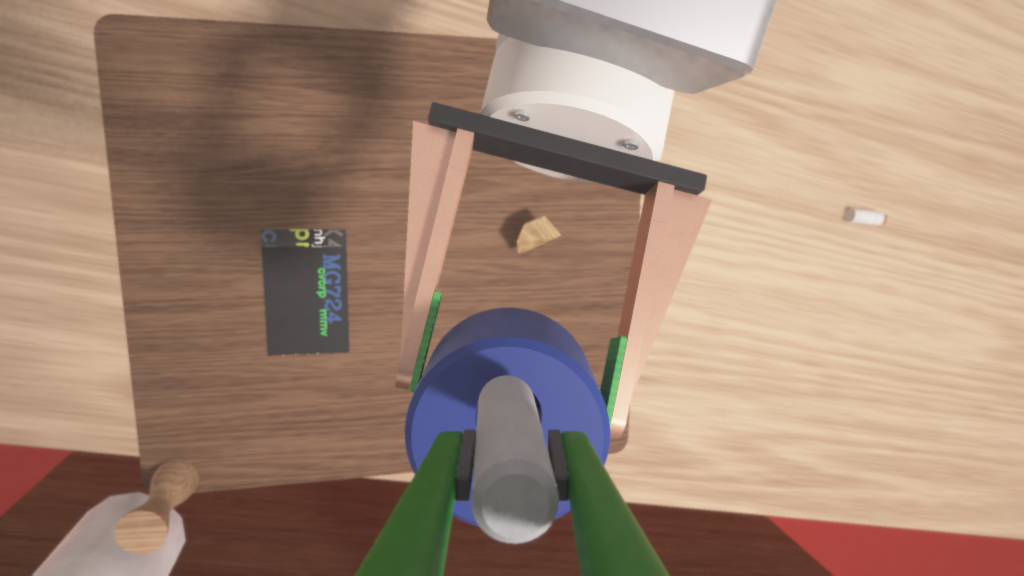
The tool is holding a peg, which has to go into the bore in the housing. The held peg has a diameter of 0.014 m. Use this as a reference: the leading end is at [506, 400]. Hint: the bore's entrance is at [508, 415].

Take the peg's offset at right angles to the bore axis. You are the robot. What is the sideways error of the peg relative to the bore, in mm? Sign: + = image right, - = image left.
-0.6 mm

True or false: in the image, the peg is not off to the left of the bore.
False

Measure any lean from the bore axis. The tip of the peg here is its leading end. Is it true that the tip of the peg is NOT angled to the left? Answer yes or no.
no

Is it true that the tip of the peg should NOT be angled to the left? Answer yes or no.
yes

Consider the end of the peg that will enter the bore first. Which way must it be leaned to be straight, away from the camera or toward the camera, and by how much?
Toward the camera, 5°

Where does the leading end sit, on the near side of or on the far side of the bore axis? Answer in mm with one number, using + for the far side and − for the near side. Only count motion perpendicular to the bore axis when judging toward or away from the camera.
-6.2

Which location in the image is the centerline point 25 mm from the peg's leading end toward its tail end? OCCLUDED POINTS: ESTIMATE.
[509, 434]

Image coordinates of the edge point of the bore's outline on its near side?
[509, 382]

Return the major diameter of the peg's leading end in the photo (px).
42

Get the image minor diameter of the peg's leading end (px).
41

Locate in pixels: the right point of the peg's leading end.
[527, 401]

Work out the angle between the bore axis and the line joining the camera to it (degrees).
22

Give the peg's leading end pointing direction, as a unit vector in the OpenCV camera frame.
[-0.04, -0.10, 0.99]

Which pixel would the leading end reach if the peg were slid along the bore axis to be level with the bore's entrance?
[506, 392]

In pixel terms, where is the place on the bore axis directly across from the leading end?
[508, 424]
